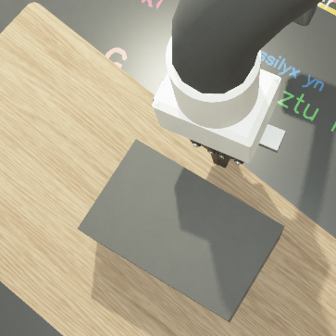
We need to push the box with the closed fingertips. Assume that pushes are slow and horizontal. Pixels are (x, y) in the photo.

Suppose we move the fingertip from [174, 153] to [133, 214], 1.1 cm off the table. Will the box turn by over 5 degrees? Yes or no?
Yes
